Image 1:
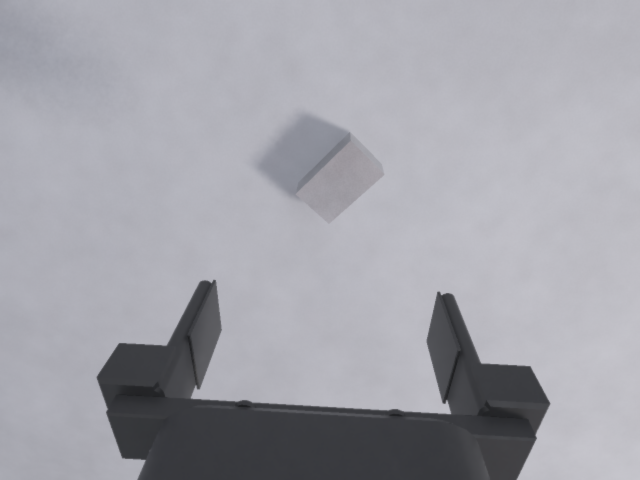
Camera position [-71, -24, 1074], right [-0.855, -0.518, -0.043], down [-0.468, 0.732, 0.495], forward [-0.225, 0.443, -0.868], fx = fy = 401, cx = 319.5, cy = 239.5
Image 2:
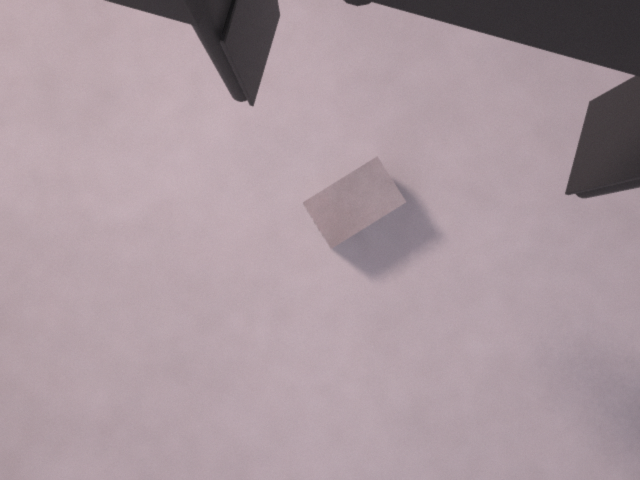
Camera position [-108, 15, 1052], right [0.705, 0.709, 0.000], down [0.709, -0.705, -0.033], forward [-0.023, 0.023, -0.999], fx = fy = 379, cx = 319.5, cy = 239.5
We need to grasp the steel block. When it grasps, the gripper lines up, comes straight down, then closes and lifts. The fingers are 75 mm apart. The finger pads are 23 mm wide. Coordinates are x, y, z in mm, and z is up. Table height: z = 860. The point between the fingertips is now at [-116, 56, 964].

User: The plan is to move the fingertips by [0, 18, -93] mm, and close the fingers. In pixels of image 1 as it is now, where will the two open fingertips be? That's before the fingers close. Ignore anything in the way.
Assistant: [248, 223] and [378, 229]

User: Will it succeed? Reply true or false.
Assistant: false

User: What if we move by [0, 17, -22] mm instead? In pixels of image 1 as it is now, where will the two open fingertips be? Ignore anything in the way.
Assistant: [216, 299] and [395, 308]

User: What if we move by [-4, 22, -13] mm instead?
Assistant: [213, 325] and [396, 335]

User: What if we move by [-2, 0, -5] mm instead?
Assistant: [227, 299] and [433, 310]

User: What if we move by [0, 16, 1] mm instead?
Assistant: [201, 335] and [404, 346]
